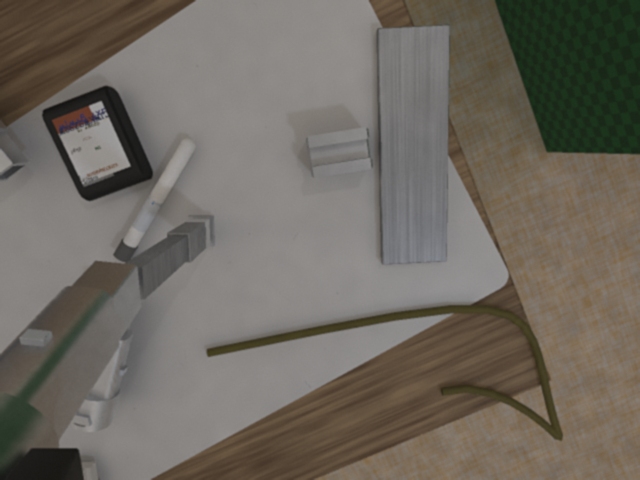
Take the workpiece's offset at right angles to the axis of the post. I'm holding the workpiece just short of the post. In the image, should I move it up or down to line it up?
down
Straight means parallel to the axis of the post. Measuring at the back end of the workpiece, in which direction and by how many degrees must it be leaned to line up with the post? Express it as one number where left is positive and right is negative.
-2°
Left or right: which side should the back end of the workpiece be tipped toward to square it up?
Right
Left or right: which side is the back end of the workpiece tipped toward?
Left
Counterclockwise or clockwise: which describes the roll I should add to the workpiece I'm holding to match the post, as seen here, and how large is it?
Counterclockwise, 6°.
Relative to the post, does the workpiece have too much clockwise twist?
Yes.
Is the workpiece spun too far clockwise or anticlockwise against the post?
clockwise
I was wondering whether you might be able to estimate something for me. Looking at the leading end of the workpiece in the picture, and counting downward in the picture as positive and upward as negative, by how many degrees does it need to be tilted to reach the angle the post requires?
+16°
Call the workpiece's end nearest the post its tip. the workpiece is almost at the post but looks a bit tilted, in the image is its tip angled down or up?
its tip is angled up.
